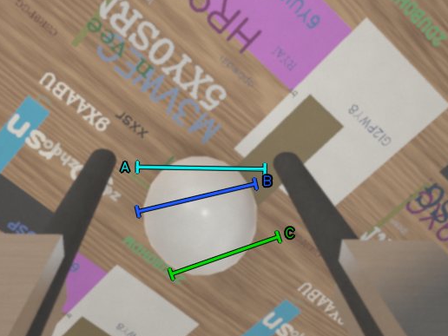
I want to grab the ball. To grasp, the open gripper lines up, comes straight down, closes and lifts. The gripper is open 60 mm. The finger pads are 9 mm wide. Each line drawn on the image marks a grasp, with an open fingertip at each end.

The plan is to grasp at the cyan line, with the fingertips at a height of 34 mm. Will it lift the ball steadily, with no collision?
No
